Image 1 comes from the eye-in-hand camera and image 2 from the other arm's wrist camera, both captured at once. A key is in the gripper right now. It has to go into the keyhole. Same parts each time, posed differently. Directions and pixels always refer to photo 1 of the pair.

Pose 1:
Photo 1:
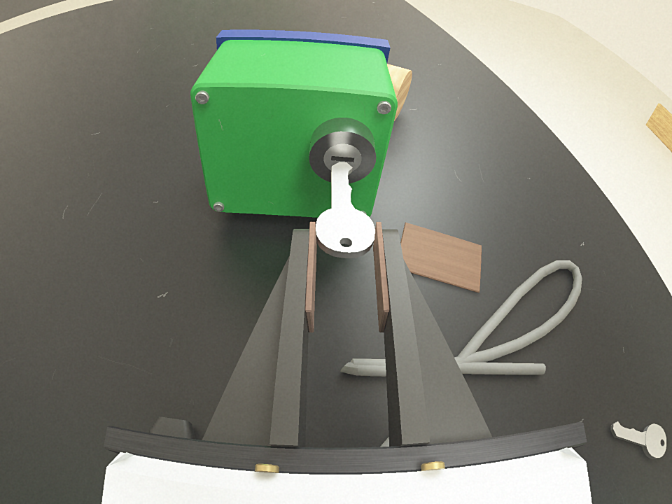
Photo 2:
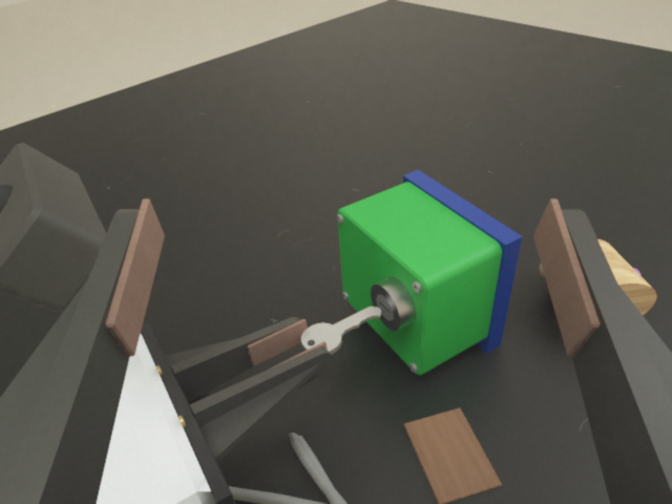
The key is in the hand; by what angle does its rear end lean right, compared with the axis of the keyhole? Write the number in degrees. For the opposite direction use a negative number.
0

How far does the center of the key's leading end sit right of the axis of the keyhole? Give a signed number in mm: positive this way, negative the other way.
0.1

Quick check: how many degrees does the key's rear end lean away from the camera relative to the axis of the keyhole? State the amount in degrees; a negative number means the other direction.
0

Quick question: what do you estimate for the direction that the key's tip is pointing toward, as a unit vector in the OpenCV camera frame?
[-0.01, -0.80, 0.61]

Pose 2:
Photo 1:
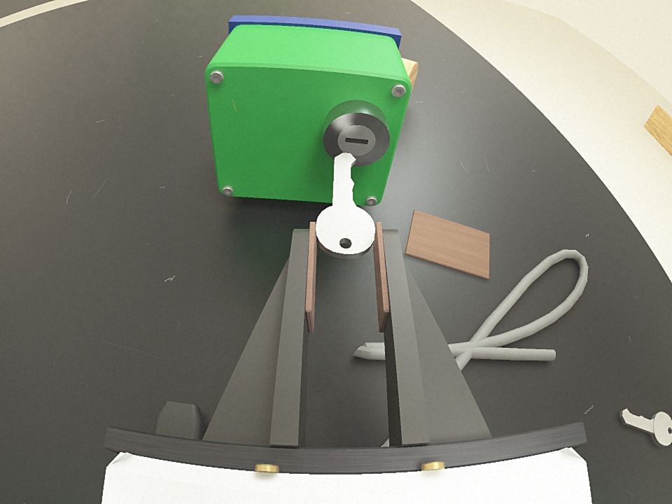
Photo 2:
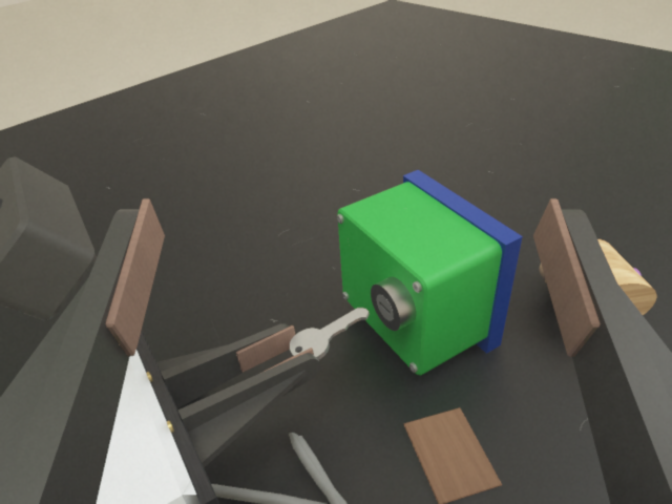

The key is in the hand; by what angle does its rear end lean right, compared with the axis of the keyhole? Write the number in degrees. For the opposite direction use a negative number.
-2

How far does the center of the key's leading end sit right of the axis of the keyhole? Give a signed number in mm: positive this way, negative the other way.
-4.2

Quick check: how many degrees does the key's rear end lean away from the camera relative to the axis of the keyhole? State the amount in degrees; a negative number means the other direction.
7

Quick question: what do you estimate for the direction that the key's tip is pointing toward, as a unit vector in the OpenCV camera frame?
[0.03, -0.86, 0.50]

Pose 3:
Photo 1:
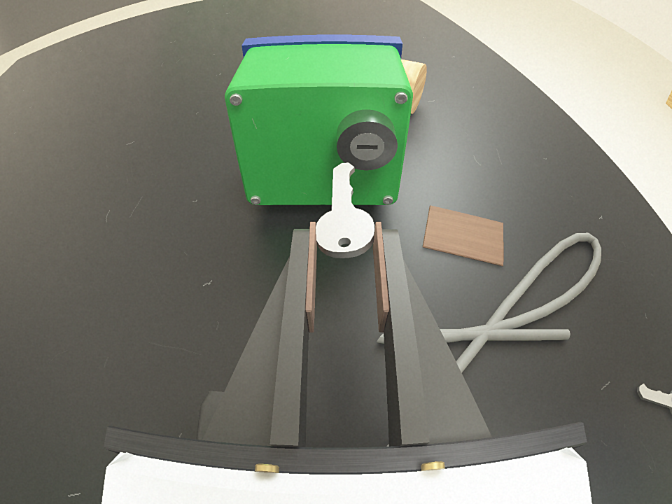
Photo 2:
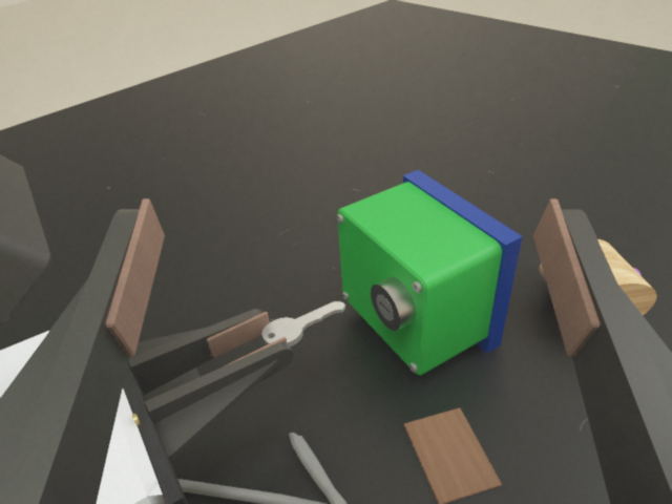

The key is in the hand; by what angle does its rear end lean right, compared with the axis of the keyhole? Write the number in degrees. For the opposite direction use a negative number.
-1

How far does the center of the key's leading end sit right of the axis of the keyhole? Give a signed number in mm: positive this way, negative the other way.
-9.4

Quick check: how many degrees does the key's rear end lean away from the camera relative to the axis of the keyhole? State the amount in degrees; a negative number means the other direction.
-1

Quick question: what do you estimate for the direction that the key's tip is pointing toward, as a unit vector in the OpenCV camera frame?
[0.02, -0.79, 0.61]

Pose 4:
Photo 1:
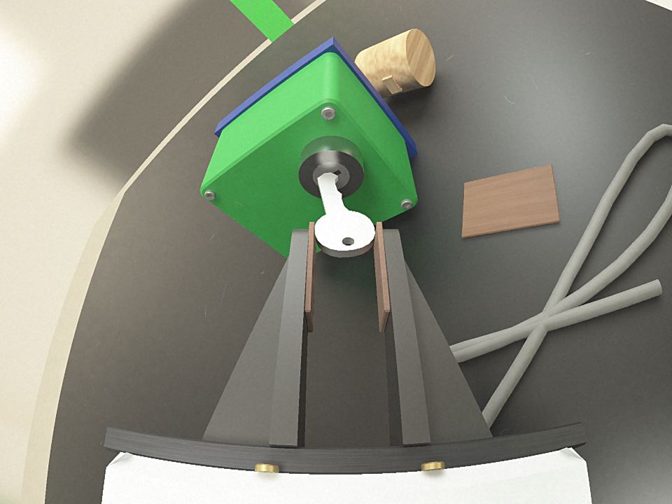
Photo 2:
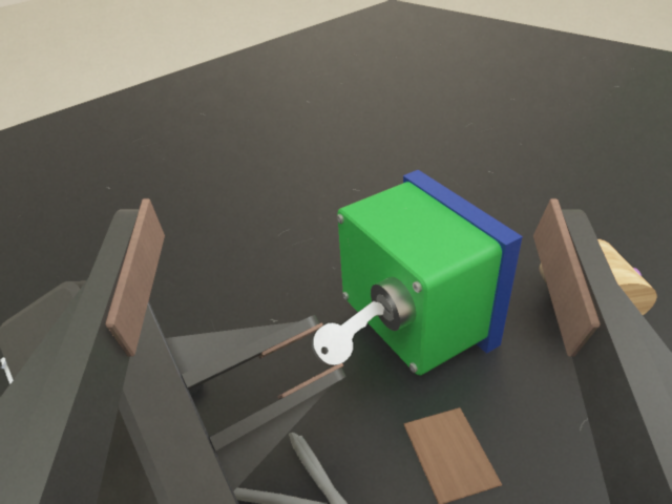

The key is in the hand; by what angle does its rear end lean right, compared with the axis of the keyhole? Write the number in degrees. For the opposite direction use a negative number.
10

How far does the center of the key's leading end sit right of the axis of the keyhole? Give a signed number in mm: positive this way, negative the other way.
-1.3

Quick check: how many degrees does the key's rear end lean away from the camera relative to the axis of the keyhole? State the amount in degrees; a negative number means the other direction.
-8

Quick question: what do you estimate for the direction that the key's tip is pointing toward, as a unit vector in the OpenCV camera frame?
[-0.17, -0.70, 0.69]
